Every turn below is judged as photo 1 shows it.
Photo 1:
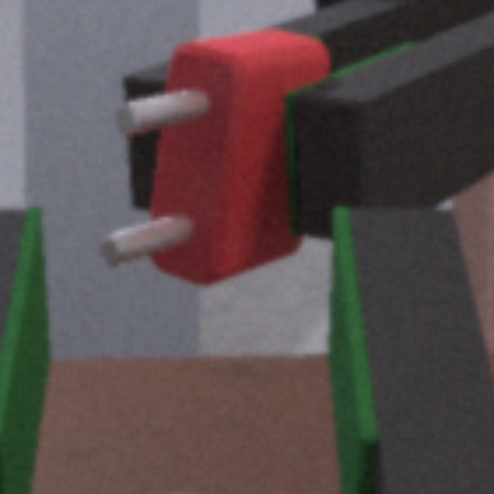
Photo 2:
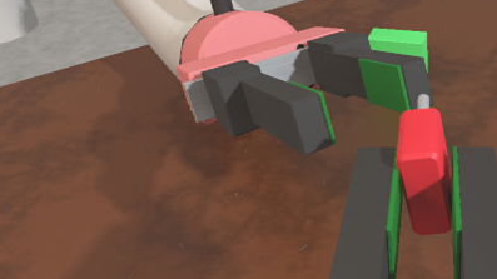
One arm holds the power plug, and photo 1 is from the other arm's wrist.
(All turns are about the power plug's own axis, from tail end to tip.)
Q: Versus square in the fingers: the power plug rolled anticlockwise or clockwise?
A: clockwise
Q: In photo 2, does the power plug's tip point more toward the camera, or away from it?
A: away
